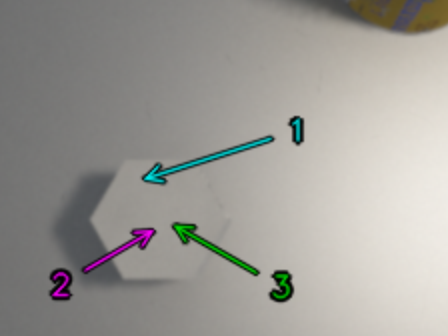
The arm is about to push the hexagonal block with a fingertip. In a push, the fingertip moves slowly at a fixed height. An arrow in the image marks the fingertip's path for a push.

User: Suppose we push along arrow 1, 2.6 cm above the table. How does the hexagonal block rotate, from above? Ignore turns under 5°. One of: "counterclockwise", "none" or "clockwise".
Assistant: counterclockwise
